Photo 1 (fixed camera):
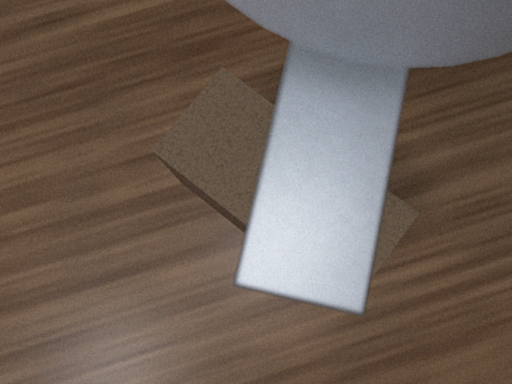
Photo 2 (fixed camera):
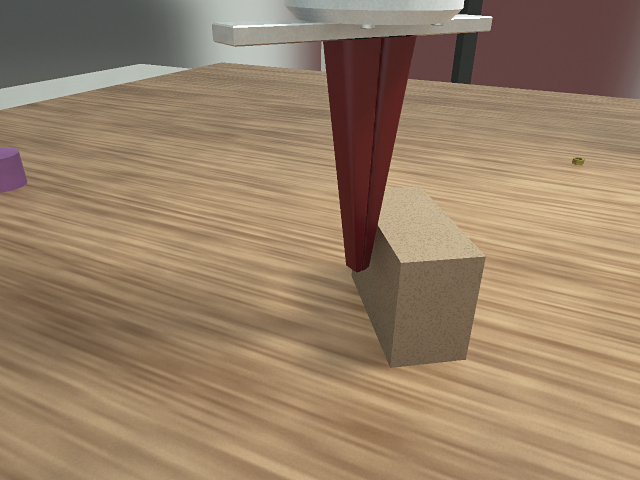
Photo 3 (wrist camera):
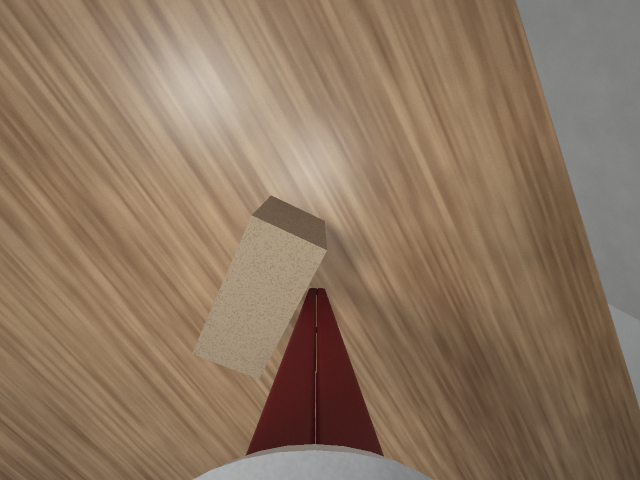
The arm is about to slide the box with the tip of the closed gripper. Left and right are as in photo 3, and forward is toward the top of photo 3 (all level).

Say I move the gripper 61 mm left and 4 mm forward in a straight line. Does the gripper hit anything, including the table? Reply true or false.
true
